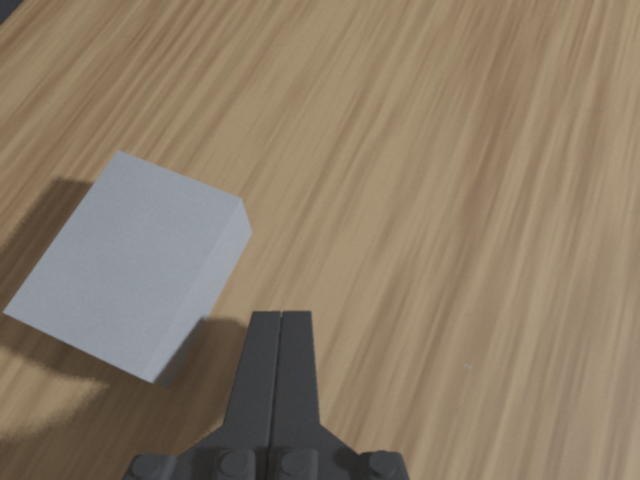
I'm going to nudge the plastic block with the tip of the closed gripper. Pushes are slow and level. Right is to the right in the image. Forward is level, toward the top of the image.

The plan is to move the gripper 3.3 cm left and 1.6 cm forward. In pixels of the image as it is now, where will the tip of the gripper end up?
[162, 275]

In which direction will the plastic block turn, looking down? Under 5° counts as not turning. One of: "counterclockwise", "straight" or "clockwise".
straight
